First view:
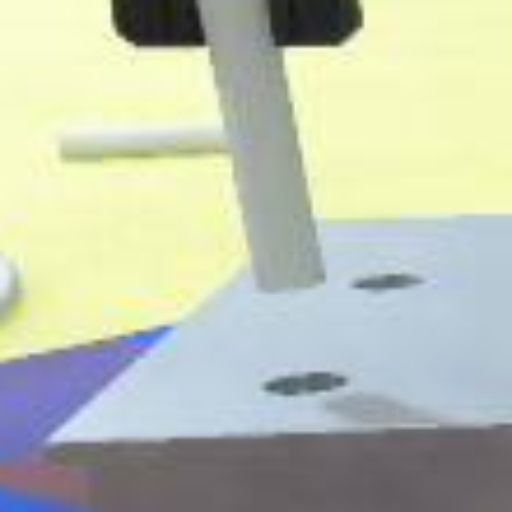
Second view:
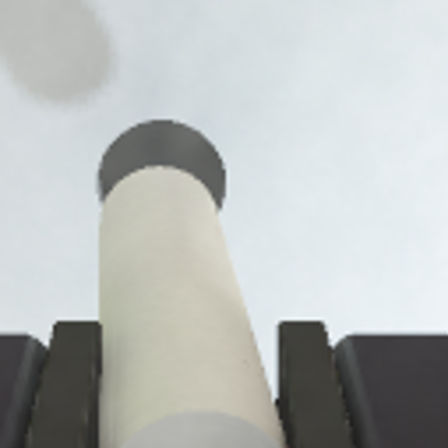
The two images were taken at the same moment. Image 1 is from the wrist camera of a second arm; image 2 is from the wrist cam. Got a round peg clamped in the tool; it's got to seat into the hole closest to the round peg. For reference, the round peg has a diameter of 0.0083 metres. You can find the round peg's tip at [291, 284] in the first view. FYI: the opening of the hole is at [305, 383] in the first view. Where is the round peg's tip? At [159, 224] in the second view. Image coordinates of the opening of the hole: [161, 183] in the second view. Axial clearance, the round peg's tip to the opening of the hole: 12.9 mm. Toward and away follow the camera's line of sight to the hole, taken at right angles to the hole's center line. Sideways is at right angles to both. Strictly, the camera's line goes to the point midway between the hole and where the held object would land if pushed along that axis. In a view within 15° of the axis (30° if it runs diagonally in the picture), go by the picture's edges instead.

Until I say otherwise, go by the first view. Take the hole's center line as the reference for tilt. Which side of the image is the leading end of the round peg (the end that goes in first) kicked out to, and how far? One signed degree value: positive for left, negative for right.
-3°
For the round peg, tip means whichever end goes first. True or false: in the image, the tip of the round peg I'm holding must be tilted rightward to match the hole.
False
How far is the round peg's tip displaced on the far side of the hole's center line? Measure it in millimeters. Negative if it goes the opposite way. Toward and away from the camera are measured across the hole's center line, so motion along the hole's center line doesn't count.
-0.2
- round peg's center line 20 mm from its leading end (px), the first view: [259, 124]
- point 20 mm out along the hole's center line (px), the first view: [284, 228]
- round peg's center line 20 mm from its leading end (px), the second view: [172, 320]
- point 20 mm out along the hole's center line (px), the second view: [155, 256]
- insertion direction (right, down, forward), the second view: [0.00, -0.16, 0.99]
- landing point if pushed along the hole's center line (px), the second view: [162, 181]
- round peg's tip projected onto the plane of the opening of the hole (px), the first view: [304, 384]
